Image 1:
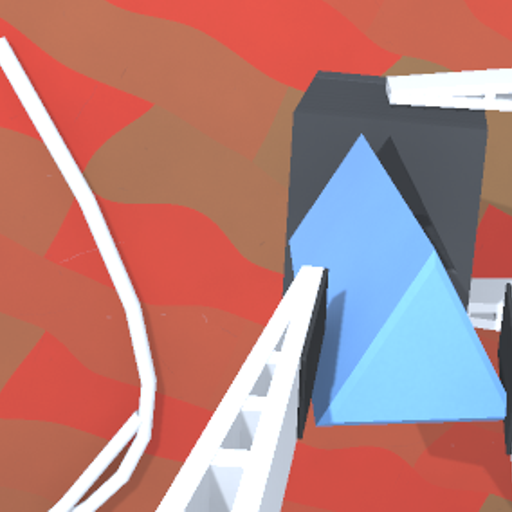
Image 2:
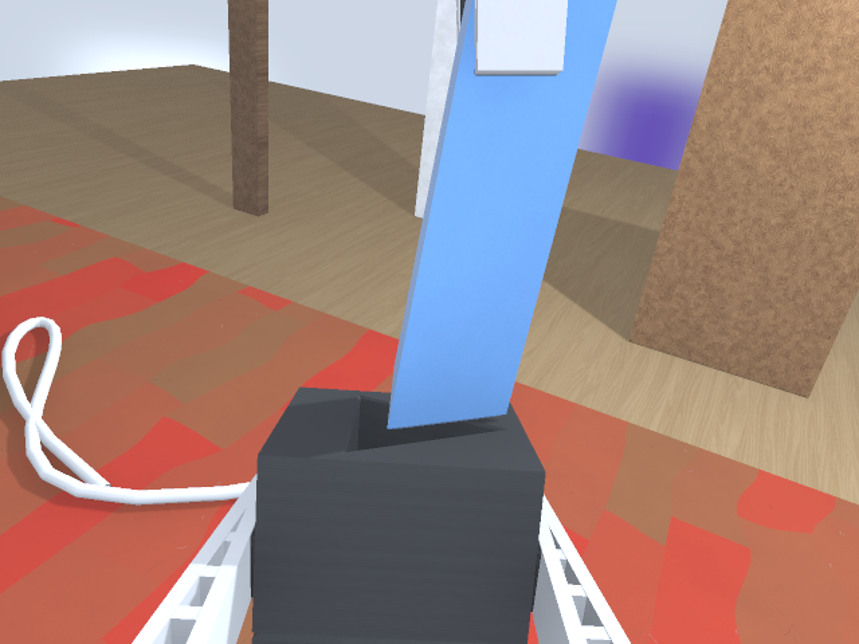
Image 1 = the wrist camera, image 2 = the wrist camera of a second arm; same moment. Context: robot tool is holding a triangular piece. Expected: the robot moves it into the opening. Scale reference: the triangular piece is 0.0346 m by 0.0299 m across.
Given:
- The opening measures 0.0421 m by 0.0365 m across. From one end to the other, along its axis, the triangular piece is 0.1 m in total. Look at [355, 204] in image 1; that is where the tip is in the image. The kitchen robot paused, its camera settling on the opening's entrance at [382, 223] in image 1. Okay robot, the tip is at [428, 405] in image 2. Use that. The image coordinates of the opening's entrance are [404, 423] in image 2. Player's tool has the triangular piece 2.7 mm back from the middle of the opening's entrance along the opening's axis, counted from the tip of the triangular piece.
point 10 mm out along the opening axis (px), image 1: [379, 238]
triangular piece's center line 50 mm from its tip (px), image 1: [382, 266]
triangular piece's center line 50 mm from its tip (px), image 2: [470, 214]
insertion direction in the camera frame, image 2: [-0.07, 0.98, 0.17]
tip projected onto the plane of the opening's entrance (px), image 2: [428, 415]
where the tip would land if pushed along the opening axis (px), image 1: [356, 201]
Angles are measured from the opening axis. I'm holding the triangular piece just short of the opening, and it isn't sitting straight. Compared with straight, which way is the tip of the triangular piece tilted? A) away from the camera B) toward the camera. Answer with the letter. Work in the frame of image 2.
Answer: A
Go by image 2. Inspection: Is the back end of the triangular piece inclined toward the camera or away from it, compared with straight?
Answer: The back end is inclined 11° toward the camera.
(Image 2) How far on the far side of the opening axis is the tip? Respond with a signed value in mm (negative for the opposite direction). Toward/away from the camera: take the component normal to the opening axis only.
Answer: 7.7
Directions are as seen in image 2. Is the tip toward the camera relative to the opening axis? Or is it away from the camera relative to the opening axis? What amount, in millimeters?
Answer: away, 7.7 mm
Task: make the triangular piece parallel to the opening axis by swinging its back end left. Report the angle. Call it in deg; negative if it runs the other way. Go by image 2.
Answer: 7
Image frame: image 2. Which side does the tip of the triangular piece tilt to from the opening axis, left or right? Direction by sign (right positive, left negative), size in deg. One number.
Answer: -7
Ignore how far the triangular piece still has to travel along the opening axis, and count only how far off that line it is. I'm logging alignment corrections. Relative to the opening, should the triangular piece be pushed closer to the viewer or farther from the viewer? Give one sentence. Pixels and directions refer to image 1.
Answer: It should be pushed farther from the viewer.
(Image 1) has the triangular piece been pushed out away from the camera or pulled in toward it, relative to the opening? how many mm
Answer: pulled in toward the camera, 5.2 mm
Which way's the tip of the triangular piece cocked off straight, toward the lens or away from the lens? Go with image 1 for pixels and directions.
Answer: Away
